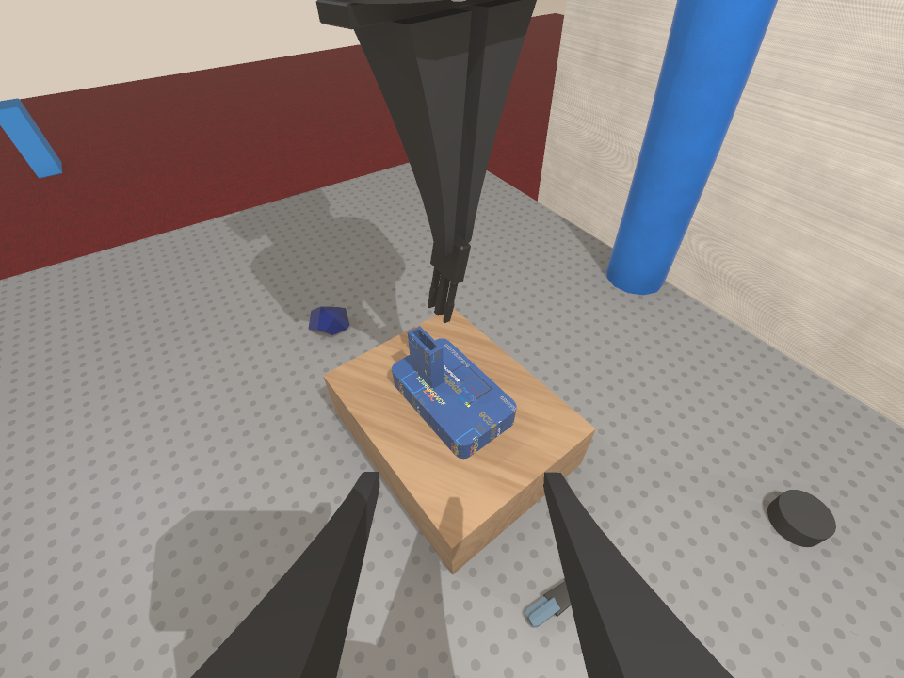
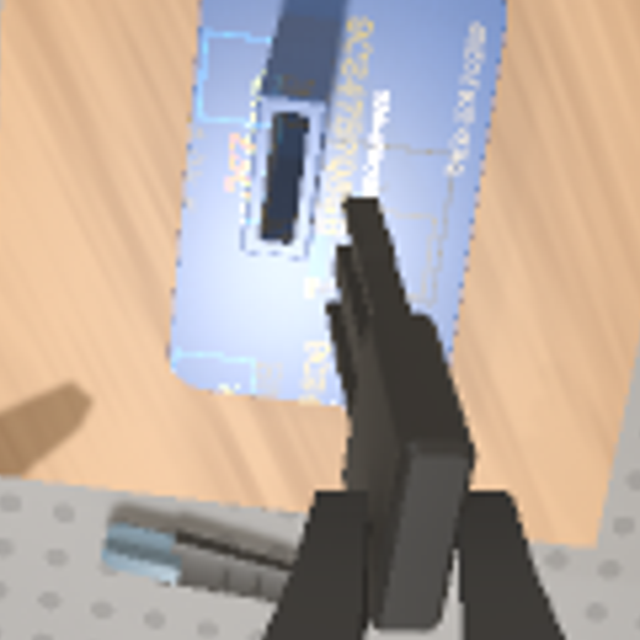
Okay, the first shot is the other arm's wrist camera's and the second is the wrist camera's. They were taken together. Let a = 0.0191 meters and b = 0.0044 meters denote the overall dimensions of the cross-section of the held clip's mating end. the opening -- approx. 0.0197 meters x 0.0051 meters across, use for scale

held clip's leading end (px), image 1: (438, 313)
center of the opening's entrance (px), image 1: (424, 339)
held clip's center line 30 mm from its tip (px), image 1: (446, 271)
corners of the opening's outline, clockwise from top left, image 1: (412, 332), (418, 328), (437, 346), (430, 350)
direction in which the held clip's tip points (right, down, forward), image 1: [-0.16, 0.73, 0.66]
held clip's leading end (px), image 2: (351, 255)
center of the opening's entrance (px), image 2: (283, 178)
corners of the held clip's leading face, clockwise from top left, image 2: (343, 195), (378, 197), (359, 313), (325, 312)
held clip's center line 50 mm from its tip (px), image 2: (420, 533)
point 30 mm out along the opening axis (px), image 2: (261, 287)
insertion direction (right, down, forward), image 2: [0.02, -0.33, 0.94]
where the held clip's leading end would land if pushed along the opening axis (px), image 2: (356, 198)
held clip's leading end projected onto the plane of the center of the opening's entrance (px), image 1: (439, 333)
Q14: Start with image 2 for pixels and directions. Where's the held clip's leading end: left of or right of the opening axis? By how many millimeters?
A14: right, 10.2 mm
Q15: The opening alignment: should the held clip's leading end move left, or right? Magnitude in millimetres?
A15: left, 10.2 mm
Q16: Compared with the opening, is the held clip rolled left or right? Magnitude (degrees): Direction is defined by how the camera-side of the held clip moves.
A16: right, 1°
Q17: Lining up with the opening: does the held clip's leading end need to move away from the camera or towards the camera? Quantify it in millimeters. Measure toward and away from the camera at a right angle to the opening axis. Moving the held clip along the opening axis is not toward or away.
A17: towards, 1.4 mm
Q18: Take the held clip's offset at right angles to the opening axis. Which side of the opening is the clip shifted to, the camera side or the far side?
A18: The far side, 1.4 mm.
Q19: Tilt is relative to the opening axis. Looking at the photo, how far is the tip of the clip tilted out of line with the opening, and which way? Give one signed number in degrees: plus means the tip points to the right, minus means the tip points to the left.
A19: -10°
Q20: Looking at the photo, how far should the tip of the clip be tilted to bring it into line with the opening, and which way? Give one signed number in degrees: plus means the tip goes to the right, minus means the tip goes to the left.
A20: 10°
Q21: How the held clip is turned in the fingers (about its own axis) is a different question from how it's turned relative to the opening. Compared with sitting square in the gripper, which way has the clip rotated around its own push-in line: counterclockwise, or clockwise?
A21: It has rotated clockwise, by 9 degrees.
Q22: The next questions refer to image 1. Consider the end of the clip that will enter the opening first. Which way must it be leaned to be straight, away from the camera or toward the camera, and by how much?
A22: Away from the camera, 3°
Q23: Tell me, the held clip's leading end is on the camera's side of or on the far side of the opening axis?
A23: far side
